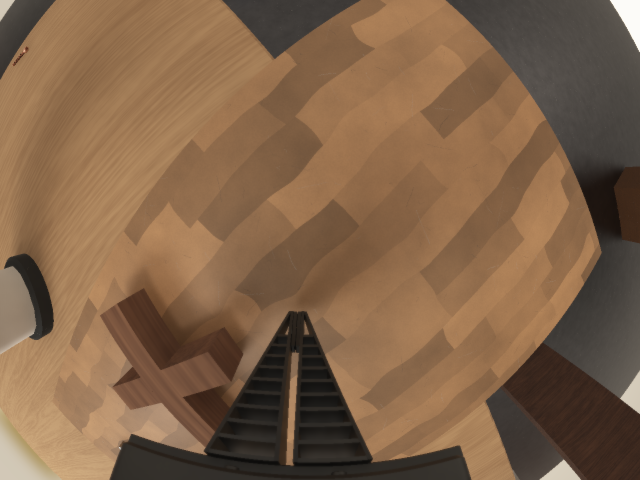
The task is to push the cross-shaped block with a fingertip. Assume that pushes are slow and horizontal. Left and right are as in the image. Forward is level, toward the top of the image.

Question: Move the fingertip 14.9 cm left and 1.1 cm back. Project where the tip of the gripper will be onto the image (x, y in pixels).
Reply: (107, 312)

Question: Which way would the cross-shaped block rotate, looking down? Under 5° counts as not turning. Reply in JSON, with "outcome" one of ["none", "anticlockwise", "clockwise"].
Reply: {"outcome": "anticlockwise"}
